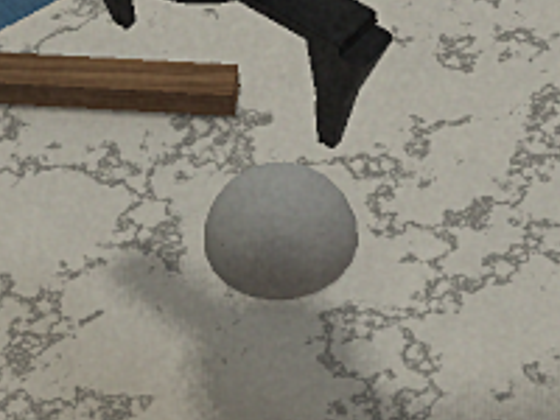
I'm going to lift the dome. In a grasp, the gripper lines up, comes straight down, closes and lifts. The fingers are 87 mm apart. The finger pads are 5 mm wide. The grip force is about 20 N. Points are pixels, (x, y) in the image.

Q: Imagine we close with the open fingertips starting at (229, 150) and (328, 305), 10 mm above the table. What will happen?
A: It's held firmly, and lifts cleanly.
